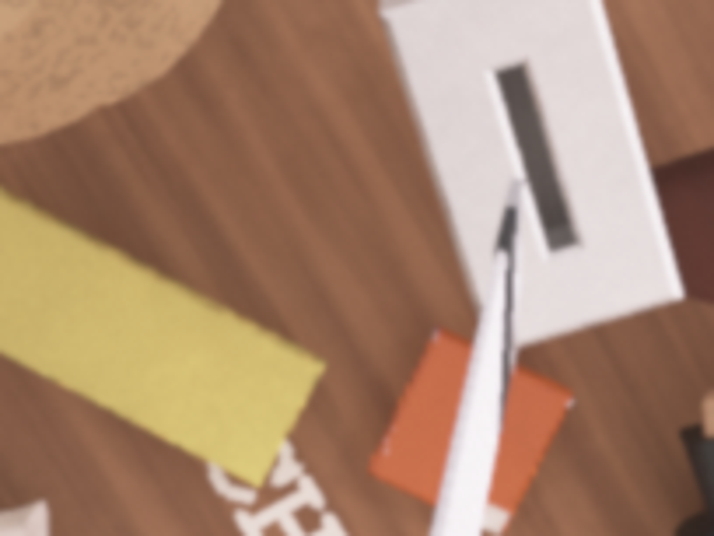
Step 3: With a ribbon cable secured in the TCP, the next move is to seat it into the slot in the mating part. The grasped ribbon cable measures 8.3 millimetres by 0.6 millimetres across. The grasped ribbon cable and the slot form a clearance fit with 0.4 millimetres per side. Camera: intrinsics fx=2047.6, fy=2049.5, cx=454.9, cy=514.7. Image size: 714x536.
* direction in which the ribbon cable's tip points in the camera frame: [0.09, -0.45, 0.89]
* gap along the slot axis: 2.7 mm
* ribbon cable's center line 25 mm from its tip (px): [465, 500]
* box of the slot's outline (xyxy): [492, 64, 578, 256]
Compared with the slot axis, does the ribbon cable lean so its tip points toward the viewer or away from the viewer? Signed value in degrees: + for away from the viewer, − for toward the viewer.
0
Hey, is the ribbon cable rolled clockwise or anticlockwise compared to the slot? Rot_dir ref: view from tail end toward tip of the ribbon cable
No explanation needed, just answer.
clockwise
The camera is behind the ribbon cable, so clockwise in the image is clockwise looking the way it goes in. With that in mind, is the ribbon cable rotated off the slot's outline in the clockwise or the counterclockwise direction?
It's rotated off in the clockwise direction.
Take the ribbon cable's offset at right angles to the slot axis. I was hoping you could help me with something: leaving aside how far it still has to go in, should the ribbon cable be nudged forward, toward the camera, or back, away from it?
forward
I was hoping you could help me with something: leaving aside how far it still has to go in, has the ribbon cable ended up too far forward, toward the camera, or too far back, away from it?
back
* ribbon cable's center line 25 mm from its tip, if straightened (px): [540, 487]
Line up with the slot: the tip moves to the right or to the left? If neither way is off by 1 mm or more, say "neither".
right
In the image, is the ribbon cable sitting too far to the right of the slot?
No
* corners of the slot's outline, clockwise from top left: [492, 73], [523, 64], [578, 247], [548, 256]
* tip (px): [513, 265]
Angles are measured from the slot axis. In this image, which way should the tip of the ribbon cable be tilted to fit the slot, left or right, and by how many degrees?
Left, 6 degrees
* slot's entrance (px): [536, 162]
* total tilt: 6°
